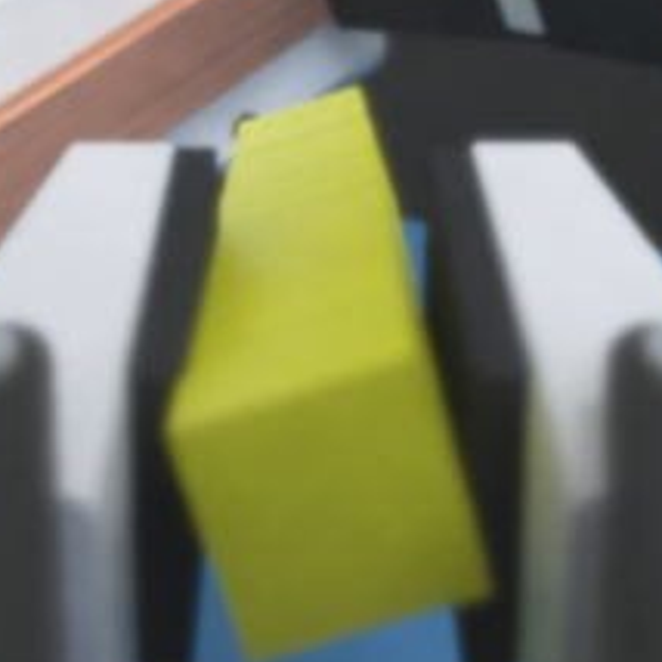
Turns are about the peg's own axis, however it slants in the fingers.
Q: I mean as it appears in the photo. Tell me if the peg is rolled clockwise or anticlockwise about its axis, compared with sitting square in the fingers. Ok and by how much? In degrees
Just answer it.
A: anticlockwise, 17.7°

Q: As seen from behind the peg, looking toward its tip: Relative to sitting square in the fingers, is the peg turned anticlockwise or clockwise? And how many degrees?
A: anticlockwise, 17.7°

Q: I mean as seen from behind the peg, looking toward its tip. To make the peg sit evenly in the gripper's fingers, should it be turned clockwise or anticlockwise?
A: clockwise

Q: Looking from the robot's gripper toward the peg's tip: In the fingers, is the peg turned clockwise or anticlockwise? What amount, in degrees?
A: anticlockwise, 17.7°
